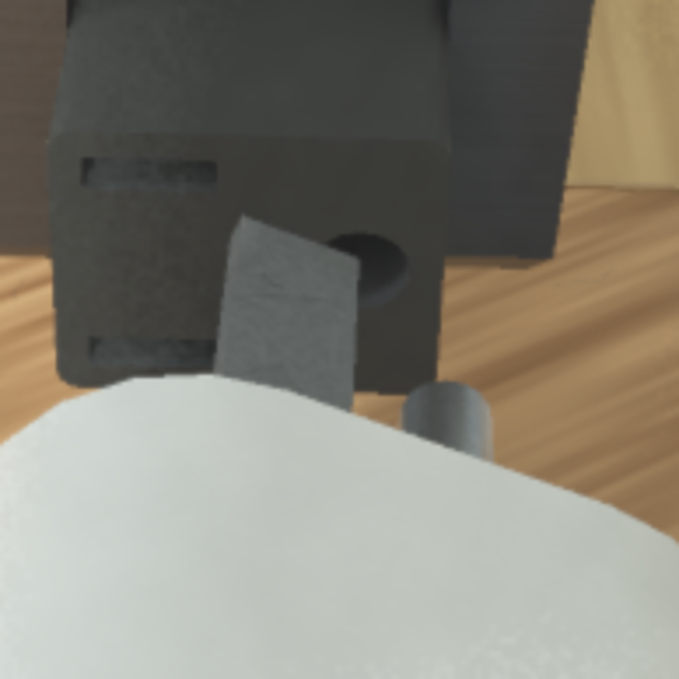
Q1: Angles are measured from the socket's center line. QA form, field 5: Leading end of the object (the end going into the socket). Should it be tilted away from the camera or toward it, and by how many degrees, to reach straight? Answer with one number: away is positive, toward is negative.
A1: -9°
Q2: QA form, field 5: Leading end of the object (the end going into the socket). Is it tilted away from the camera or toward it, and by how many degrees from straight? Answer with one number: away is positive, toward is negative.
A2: 9°
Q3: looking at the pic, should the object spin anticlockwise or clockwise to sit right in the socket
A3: anticlockwise
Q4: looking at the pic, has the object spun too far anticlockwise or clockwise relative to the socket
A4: clockwise
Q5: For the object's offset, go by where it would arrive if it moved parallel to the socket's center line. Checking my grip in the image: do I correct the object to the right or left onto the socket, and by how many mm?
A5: Left, 5 mm
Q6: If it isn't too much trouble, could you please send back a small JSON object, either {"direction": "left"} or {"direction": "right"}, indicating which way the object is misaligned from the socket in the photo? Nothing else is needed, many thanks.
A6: {"direction": "right"}
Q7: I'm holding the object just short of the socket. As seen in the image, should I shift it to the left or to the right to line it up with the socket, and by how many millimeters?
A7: To the left, 5 mm
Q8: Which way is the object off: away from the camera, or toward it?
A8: away
